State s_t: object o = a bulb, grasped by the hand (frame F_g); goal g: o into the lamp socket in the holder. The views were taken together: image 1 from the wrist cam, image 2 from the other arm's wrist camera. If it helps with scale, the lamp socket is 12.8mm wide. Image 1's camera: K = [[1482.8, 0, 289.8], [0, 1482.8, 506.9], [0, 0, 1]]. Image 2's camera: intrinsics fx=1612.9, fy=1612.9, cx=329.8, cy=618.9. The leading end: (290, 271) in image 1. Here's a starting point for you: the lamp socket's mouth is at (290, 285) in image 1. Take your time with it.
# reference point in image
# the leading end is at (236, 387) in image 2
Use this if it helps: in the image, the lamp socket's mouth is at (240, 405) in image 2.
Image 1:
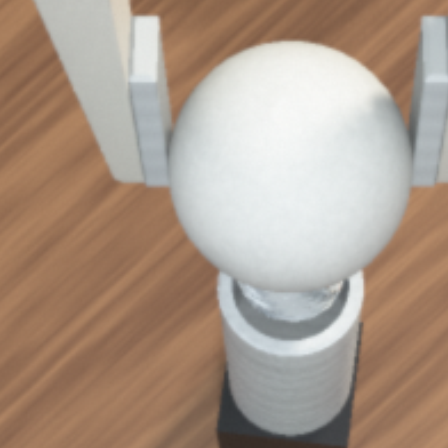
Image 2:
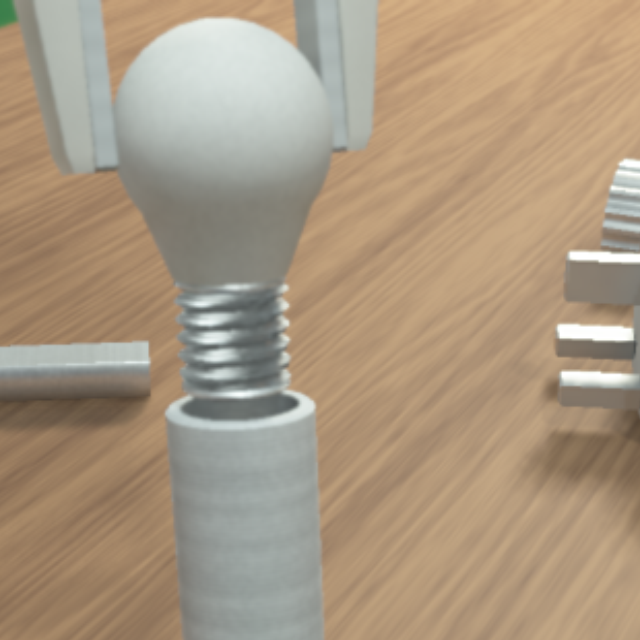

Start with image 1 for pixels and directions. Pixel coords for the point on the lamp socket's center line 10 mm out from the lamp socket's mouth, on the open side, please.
(290, 249)
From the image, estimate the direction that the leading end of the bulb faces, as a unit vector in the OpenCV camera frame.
[0.00, 0.20, 0.98]
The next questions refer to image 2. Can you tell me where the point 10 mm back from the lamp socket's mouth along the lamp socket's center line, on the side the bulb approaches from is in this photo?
(234, 311)
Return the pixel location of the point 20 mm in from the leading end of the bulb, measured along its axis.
(225, 195)
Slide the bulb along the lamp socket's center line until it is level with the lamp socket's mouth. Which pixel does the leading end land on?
(236, 403)
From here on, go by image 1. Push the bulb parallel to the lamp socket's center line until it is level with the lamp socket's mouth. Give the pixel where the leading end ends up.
(290, 276)
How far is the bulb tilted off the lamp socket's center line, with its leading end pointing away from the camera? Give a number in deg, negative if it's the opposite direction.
1
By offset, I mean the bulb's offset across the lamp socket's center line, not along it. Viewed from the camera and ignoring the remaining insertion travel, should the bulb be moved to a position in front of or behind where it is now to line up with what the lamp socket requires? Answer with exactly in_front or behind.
in_front
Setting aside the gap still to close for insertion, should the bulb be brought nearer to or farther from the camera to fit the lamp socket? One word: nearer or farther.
nearer
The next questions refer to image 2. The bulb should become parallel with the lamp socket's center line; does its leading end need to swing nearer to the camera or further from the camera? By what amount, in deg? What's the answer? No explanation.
1 deg nearer
